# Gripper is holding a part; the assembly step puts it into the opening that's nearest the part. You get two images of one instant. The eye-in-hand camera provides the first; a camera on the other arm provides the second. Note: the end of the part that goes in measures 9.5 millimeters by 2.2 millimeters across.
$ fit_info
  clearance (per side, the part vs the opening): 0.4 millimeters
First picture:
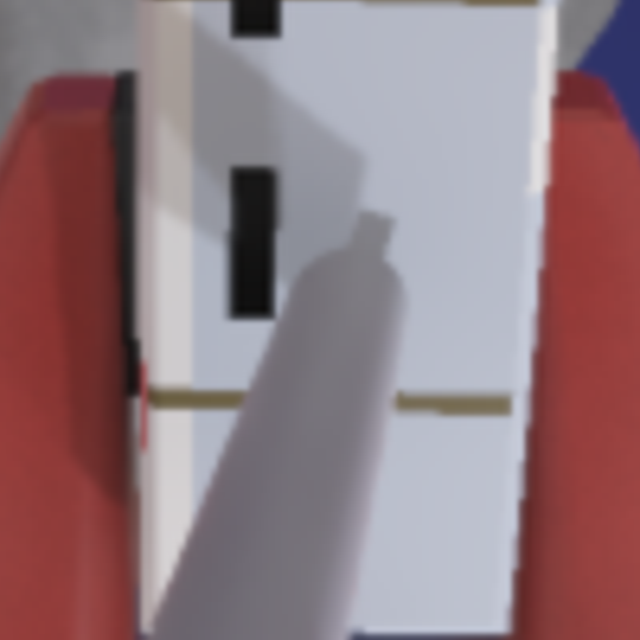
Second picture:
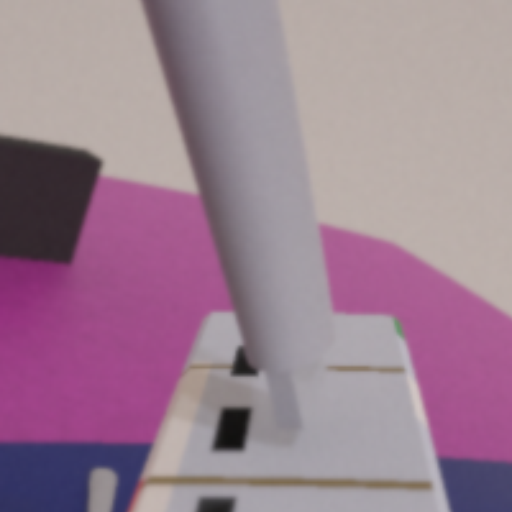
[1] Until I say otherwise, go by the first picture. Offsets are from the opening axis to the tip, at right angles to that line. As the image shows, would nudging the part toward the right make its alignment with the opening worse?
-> Yes
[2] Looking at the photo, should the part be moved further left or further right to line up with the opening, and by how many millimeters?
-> Further left, 6 mm
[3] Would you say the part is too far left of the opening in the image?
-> No
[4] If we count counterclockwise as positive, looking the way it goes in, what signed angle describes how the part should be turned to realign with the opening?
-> 13°
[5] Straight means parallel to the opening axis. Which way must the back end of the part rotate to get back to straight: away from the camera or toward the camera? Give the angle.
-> Toward the camera, 6°
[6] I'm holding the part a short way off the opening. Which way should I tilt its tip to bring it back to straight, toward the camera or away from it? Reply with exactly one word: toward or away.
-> away
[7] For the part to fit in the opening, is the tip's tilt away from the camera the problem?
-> No
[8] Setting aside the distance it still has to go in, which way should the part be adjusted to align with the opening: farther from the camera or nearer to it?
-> Nearer
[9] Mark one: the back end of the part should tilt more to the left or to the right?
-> right
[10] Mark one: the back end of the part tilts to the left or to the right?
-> left
